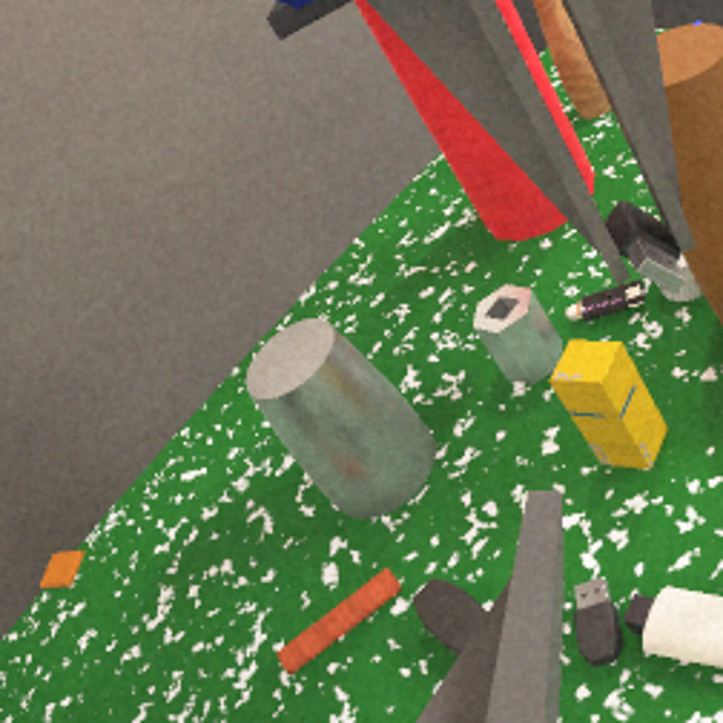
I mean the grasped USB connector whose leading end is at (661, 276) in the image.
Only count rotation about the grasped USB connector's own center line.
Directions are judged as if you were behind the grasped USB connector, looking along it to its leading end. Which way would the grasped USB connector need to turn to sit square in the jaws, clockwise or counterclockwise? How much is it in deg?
32° counterclockwise
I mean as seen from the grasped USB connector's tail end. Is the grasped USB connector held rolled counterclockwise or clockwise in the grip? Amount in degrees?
32° clockwise
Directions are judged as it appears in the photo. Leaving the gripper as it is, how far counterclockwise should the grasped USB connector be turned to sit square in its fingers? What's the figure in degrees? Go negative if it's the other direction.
-32
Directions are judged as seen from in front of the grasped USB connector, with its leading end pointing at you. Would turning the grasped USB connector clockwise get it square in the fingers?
Yes
